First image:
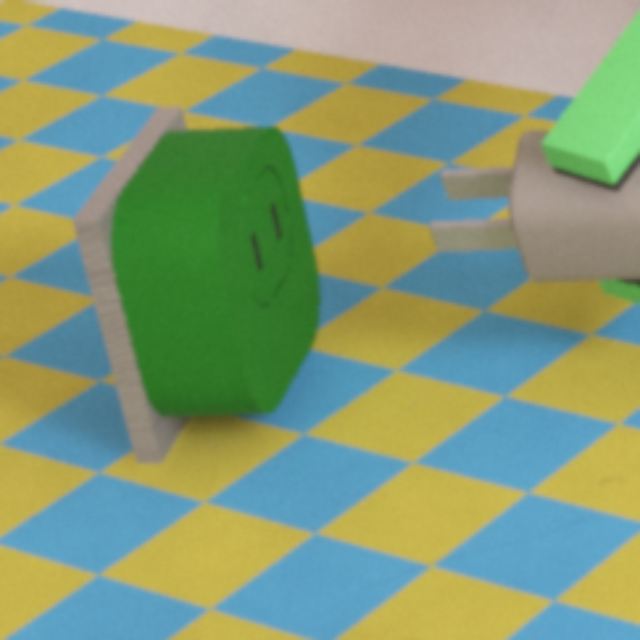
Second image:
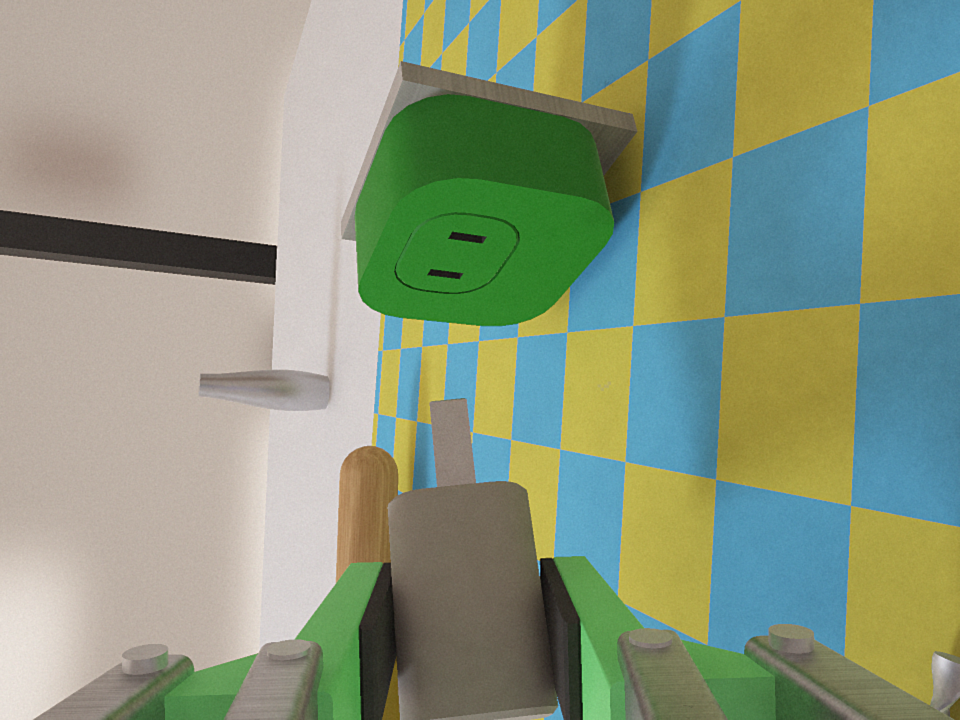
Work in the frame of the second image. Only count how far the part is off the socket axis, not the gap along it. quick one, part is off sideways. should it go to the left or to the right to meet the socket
to the right
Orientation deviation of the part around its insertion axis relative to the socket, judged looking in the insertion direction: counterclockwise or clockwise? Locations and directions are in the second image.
counterclockwise
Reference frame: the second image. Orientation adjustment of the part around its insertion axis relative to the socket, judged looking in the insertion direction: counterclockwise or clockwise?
clockwise
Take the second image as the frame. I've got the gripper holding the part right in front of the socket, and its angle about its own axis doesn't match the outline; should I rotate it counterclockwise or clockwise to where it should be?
Rotate it 21.3° clockwise.
